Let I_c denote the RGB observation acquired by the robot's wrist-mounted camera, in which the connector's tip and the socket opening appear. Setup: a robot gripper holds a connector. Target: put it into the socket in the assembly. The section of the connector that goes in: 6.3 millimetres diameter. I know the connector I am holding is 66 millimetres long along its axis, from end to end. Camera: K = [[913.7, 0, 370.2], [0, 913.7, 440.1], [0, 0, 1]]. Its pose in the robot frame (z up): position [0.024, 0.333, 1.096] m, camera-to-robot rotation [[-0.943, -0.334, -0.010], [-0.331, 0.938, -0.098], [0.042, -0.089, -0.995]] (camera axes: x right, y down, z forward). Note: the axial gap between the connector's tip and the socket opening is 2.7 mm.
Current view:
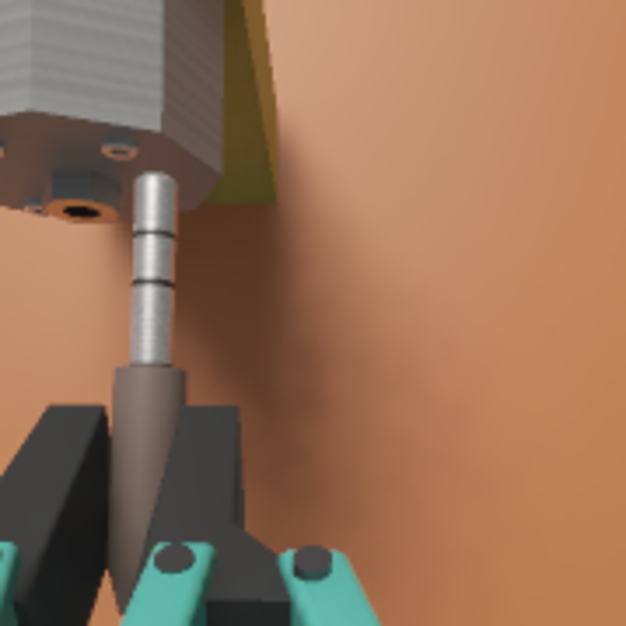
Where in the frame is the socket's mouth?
[82, 212]
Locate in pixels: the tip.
[156, 177]
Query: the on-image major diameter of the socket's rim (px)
39
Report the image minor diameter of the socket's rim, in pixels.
12
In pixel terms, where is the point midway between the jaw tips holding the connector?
[151, 466]
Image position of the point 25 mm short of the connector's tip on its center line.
[151, 338]
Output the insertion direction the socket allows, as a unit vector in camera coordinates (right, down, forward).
[-0.01, -1.00, 0.09]
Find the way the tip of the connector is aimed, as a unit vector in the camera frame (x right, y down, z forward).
[0.01, -1.00, 0.09]
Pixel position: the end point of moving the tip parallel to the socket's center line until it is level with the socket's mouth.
[156, 160]
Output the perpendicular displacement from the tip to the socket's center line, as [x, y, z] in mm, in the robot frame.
[16.5, 6.0, -23.4]
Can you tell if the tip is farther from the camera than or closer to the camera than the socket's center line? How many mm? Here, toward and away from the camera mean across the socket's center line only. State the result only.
26.8 mm closer
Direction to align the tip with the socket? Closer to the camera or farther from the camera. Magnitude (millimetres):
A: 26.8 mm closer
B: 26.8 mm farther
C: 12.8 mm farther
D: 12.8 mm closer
B
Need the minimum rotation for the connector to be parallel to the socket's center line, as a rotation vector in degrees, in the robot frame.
[0, 0, 1]
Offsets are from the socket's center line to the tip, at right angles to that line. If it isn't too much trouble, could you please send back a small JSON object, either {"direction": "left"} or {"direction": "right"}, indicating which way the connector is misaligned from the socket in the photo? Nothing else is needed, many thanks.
{"direction": "right"}
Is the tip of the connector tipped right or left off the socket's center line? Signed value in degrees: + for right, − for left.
1
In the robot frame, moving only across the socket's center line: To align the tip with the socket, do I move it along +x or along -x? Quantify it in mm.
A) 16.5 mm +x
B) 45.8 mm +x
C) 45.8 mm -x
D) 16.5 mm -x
A
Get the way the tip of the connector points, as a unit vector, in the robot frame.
[0.32, -0.95, 0.00]
